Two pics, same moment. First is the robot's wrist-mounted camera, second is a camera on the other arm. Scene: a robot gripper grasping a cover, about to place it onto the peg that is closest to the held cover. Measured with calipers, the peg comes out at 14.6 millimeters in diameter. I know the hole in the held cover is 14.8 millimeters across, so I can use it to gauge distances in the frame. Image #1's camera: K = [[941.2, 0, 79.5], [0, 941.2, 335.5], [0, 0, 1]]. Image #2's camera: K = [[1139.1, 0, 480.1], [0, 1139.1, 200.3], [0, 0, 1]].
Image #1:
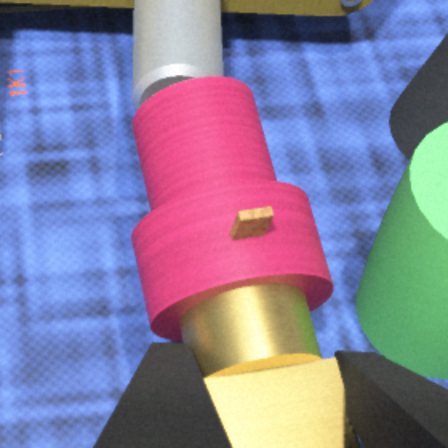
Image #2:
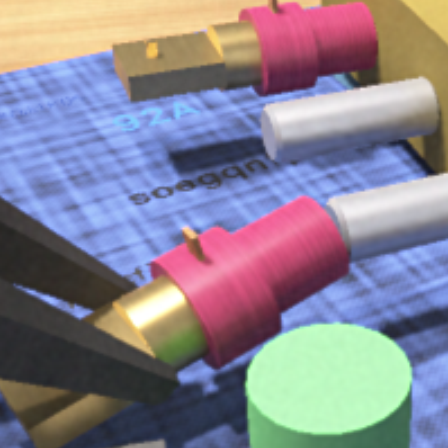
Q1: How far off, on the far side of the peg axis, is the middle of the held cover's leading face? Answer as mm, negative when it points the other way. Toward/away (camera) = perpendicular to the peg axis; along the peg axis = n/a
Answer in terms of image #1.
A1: -1
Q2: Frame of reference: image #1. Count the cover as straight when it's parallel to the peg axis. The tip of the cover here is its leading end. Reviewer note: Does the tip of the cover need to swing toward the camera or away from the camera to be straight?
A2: The tip needs to swing 12° away from the camera.
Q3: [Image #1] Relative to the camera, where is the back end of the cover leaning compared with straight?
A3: Away from the camera
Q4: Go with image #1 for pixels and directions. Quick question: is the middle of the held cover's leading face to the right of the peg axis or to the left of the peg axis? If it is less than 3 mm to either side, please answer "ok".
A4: ok
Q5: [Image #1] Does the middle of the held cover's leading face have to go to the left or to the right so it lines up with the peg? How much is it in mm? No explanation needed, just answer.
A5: left, 2 mm
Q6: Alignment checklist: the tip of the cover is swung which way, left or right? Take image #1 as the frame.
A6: left
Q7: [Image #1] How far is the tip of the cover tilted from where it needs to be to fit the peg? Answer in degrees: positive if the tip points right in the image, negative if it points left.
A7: -11°
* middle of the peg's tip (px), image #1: (177, 104)
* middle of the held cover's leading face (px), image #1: (192, 112)
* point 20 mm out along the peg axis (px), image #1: (179, 203)
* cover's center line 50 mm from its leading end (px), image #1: (269, 419)
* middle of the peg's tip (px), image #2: (333, 232)
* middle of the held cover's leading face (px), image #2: (324, 235)
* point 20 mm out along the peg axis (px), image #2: (242, 252)
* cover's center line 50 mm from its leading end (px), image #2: (107, 359)
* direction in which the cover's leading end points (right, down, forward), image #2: [0.77, -0.46, 0.45]
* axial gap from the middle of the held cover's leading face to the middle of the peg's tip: 3 mm
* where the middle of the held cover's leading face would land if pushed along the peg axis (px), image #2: (336, 232)
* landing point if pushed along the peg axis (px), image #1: (191, 99)
